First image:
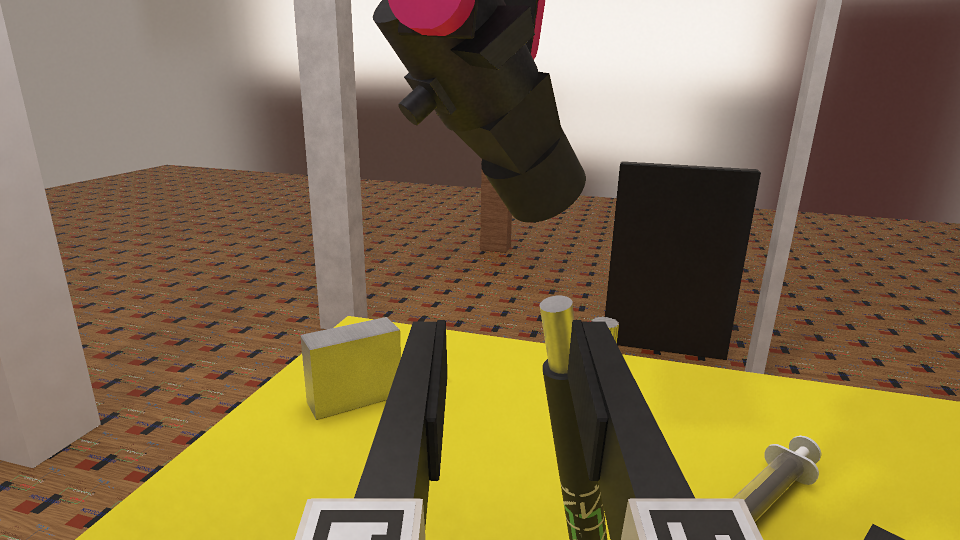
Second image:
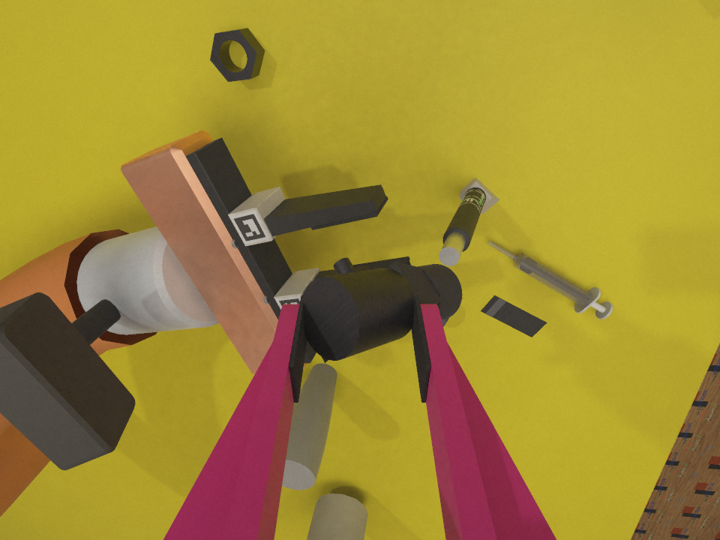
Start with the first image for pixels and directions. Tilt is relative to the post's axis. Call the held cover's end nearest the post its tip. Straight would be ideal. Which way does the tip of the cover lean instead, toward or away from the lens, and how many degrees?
Away from the lens, 19°
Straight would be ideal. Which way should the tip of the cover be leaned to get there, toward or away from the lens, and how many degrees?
Toward the lens, 19°
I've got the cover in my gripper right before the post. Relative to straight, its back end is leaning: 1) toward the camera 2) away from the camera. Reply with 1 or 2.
1
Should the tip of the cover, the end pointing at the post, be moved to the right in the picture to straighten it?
No
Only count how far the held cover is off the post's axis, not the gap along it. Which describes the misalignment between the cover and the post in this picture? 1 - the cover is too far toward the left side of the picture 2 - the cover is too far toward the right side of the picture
2
